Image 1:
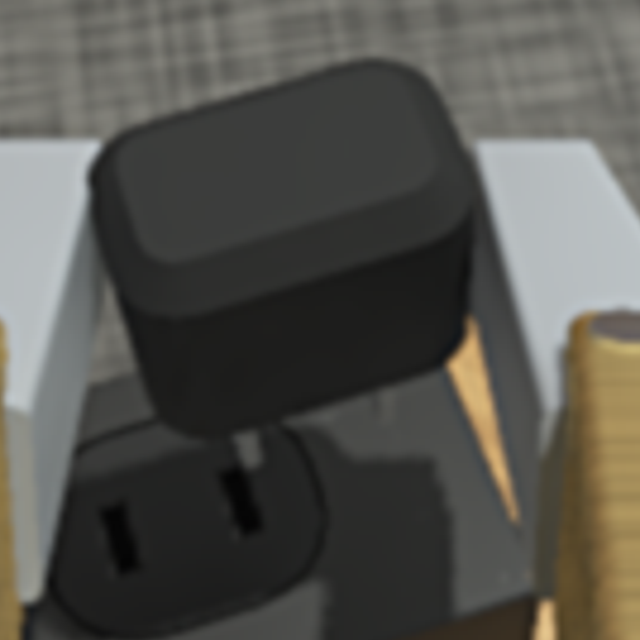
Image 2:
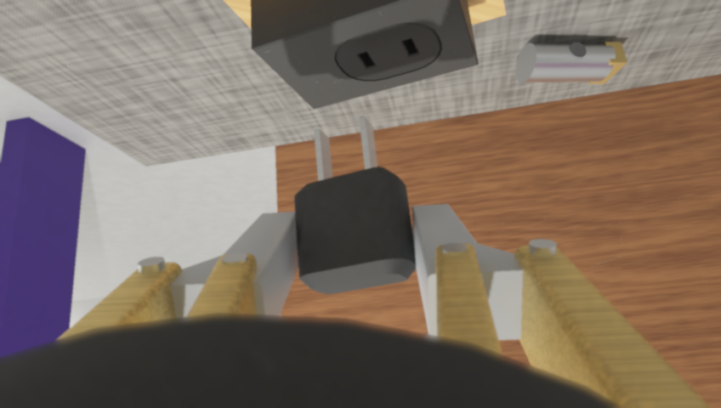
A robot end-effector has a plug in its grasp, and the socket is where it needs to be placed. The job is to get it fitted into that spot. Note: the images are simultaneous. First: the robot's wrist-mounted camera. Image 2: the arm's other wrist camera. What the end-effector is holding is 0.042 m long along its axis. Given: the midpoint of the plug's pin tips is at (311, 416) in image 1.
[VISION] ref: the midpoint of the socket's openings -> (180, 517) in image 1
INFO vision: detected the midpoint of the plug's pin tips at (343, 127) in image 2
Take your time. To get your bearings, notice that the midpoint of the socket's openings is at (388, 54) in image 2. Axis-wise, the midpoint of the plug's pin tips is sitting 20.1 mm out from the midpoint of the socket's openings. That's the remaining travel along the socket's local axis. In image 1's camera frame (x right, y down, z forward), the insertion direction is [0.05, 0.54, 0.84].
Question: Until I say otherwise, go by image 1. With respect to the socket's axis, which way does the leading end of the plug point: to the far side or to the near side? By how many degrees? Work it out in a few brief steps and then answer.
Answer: Leading end at (311, 416)
30 mm back along its center line: (287, 248)
If it were straight, that would be at (296, 238)
The difference has a component of 7.7 px to the near side
At about 11.02 px/mm, that's 7.7 / 11.02 = 0.7 mm
Its tail end leans asin(0.7 / 30) = 1° that way, so its leading end points to the far side
Answer: far side, 1 degree

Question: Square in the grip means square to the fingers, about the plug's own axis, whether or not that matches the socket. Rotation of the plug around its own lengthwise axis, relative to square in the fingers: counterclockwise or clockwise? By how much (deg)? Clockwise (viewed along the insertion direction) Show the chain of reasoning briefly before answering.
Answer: Across its leading end, its midline runs from (236, 439) to (385, 392)
Square in the fingers, that would run from (233, 418) to (389, 413)
So it's rolled about 17° counterclockwise
Answer: counterclockwise, 17 degrees

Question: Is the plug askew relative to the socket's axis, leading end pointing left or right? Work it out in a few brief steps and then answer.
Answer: Leading end at (311, 416)
30 mm back along its center line: (287, 248)
If it were straight, that would be at (296, 238)
The difference has a component of 10.5 px left
At about 13.02 px/mm, that's 10.5 / 13.02 = 0.8 mm
Its tail end leans asin(0.8 / 30) = 2° that way, so its leading end points right
Answer: right
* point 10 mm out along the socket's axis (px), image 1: (169, 475)
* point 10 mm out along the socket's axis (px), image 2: (391, 86)
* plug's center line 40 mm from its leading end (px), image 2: (358, 275)
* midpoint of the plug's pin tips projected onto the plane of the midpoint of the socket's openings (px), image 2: (338, 61)
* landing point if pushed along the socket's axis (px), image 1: (318, 507)
